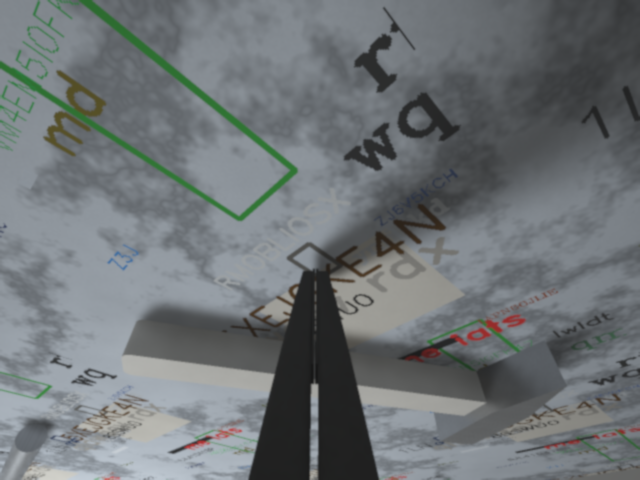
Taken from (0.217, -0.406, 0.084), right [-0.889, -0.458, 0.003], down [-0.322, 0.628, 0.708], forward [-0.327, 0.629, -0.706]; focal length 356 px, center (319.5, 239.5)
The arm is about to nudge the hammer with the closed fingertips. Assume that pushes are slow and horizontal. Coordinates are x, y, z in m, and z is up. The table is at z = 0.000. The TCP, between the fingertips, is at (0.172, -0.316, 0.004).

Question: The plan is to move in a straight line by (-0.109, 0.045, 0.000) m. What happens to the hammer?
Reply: It slides, and turns counterclockwise by about 15° (seen from above).

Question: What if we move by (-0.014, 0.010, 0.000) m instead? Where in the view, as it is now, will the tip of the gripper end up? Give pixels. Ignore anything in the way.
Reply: (337, 304)

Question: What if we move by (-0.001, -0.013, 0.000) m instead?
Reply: (334, 259)
